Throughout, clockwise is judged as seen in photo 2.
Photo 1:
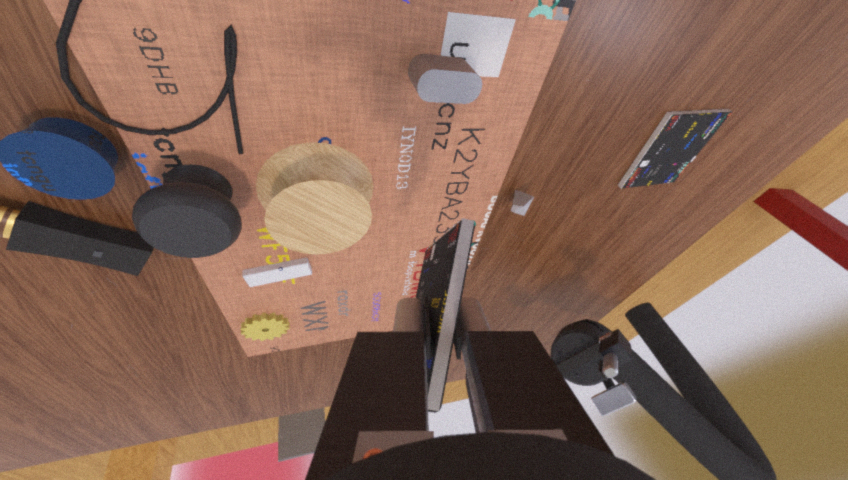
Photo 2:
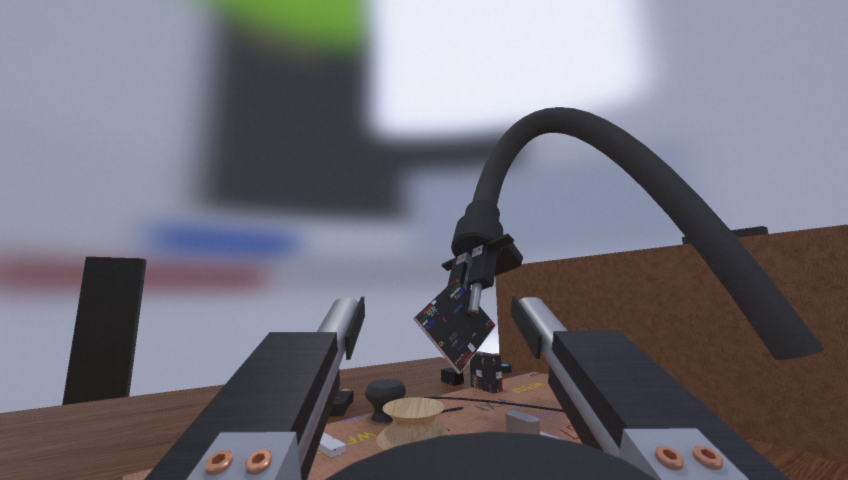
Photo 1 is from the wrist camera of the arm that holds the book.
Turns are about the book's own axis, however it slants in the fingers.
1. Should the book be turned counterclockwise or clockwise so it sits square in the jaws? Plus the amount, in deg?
Clockwise, 12°
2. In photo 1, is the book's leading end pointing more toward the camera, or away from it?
Away
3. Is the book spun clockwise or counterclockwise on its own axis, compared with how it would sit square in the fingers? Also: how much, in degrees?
Counterclockwise, 12°
